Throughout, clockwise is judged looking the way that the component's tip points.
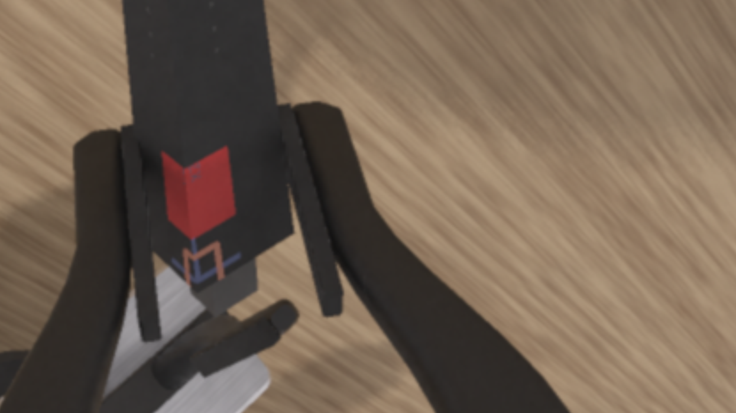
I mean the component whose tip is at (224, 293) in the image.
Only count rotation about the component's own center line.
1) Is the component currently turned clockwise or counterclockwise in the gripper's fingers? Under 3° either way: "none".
counterclockwise

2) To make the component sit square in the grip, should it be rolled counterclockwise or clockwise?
clockwise
